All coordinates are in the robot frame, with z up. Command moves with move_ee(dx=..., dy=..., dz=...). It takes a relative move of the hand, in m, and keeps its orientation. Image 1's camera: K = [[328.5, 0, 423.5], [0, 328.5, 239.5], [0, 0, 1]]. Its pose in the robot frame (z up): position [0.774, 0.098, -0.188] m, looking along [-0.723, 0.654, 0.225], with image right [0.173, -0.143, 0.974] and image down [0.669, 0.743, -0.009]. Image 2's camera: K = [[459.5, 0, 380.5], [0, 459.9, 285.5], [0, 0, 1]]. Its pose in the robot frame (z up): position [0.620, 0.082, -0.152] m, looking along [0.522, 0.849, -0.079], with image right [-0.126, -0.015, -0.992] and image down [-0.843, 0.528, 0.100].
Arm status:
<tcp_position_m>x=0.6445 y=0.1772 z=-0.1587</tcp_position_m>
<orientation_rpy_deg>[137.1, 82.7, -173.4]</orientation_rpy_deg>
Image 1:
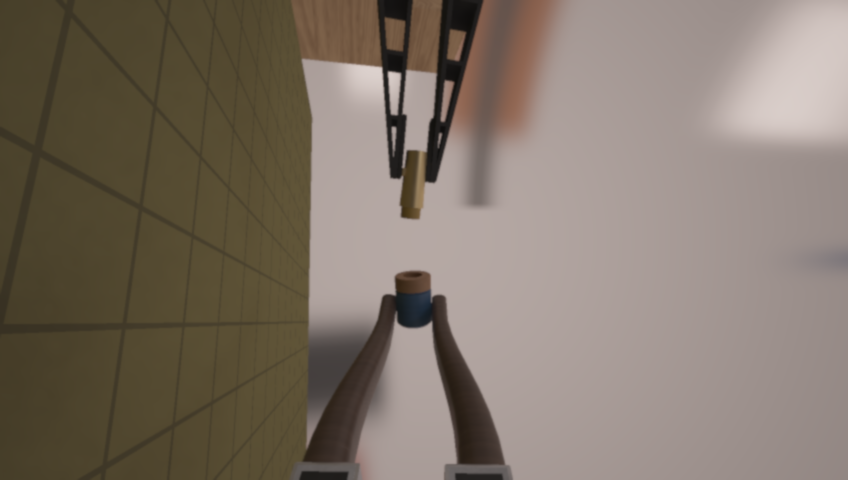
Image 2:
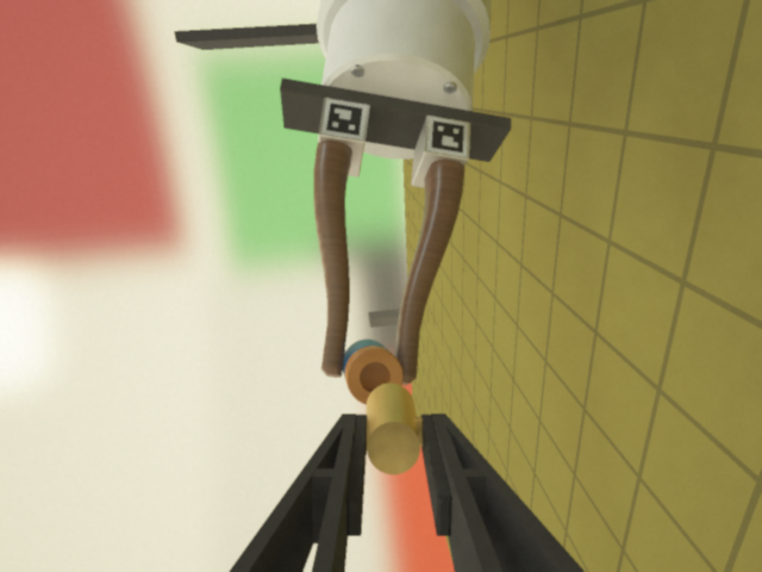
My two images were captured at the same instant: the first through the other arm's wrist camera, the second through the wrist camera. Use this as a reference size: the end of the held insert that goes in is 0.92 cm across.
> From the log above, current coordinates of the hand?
x=0.6445 y=0.1772 z=-0.1587
